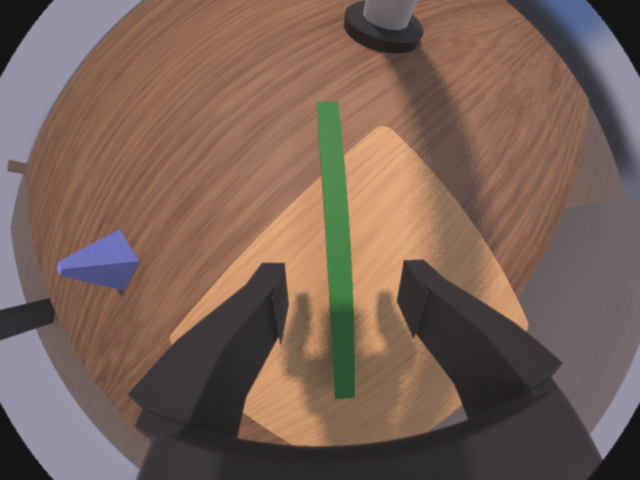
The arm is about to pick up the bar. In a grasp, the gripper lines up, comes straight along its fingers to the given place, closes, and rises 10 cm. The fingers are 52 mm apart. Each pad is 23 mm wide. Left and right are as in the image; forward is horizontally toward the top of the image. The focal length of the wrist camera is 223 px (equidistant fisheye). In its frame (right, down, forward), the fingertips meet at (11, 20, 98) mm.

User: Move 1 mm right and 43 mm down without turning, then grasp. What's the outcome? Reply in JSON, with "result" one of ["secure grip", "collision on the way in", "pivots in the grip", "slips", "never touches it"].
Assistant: {"result": "never touches it"}

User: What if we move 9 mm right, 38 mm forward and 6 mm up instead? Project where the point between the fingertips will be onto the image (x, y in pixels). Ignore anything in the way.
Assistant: (368, 198)

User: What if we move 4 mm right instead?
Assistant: (353, 284)

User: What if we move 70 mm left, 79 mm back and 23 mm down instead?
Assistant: (234, 383)
